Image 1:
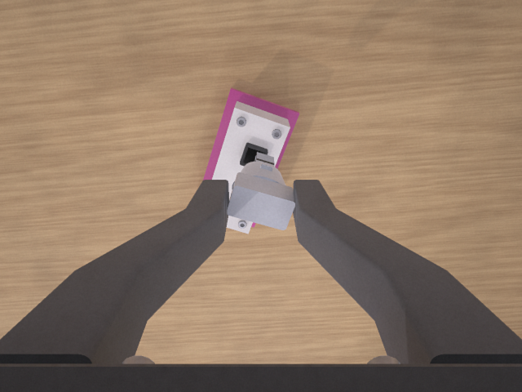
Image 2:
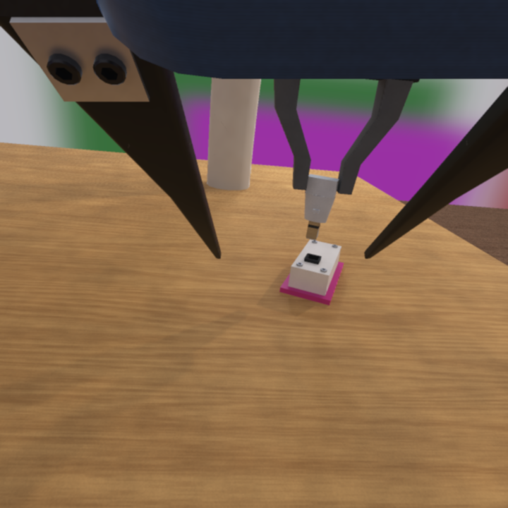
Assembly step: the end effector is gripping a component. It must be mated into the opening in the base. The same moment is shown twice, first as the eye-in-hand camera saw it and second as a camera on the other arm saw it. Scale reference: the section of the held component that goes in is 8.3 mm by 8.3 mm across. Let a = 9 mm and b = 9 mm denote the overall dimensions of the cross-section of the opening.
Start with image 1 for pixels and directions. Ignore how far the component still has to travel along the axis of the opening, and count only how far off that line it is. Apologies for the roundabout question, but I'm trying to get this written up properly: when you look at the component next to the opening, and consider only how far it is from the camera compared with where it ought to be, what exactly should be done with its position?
Move it farther from the camera
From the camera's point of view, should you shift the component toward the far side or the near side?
The far side
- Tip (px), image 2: (311, 238)
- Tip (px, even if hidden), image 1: (263, 161)
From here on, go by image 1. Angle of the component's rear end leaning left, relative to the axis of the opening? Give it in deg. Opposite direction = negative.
1
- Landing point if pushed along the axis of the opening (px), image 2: (307, 258)
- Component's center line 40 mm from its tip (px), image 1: (261, 198)
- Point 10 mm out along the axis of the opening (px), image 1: (253, 164)
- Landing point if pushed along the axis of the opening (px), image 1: (262, 149)
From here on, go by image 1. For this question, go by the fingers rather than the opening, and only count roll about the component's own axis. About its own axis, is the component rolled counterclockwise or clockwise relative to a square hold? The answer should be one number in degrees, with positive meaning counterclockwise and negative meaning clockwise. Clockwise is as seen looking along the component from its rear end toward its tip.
-17
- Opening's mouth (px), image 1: (253, 157)
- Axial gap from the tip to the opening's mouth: 0.0184 m
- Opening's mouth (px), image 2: (313, 257)
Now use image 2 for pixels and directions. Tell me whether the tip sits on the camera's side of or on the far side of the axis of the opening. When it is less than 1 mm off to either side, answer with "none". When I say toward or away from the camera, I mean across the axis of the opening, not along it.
Camera's side
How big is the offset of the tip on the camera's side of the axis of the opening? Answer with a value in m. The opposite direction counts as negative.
0.0055
